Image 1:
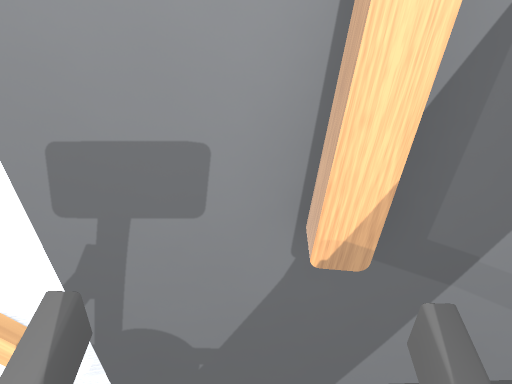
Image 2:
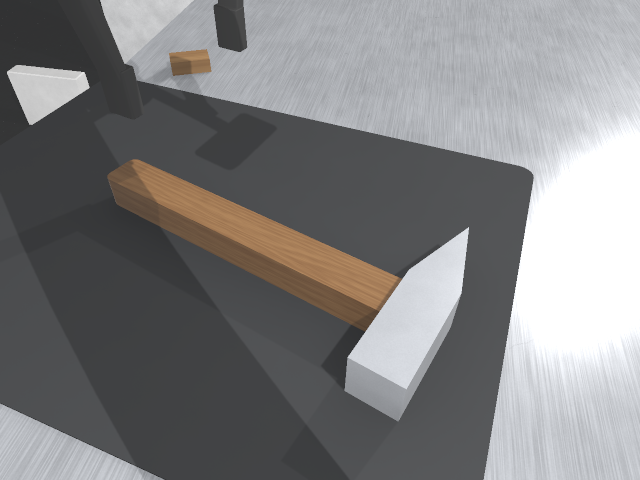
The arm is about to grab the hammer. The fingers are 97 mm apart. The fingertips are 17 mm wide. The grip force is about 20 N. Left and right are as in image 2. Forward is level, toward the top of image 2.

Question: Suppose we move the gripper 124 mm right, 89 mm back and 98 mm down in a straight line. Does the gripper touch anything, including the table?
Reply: Yes
